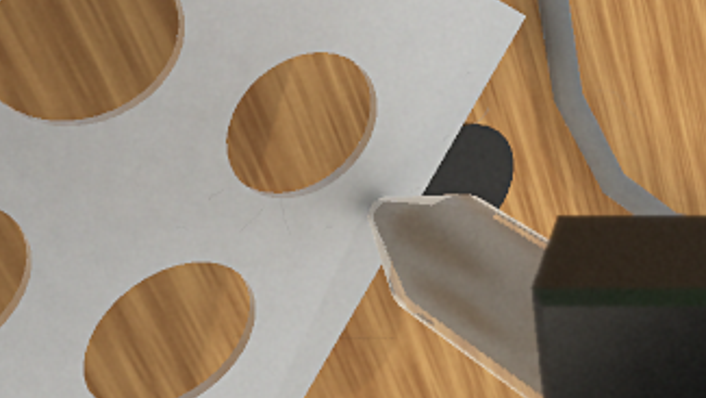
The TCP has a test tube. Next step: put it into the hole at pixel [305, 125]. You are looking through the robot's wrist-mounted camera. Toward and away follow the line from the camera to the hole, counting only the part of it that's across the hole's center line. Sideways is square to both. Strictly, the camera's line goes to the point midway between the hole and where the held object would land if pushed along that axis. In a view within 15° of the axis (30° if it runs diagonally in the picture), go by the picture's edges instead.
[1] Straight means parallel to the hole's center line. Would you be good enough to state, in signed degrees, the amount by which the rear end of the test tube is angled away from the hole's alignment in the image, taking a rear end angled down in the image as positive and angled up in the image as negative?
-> -2°
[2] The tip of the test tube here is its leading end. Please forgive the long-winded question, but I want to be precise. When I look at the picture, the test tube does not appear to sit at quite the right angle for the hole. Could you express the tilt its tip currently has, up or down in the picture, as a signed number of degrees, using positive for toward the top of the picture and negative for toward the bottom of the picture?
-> -2°
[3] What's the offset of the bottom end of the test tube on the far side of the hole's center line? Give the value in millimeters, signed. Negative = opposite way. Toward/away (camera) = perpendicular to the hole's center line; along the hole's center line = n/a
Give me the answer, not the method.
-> 16.9
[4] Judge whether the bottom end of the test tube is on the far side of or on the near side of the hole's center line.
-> far side
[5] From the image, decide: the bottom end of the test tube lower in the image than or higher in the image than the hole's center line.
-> lower
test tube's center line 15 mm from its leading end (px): (450, 257)
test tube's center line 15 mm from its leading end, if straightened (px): (443, 258)
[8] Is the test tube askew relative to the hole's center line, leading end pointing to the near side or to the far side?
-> near side
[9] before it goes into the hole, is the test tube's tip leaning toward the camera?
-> yes
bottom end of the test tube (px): (381, 211)
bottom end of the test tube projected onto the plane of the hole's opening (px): (376, 207)
